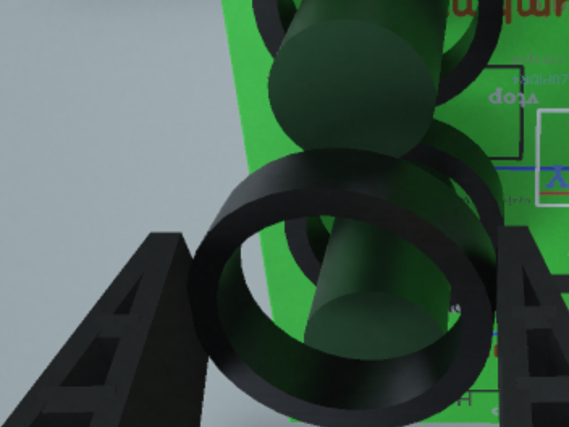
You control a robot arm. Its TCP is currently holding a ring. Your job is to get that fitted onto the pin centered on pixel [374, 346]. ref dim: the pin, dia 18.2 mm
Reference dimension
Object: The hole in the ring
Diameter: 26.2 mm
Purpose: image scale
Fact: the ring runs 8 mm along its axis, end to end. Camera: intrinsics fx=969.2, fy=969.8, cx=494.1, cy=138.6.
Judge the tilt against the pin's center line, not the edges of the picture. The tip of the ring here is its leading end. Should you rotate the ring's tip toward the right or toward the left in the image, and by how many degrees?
Toward the left, 4°

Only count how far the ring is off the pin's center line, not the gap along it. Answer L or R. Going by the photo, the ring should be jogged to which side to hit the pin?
R

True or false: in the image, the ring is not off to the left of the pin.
False

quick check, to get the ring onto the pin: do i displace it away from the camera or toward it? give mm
away from the camera, 17 mm
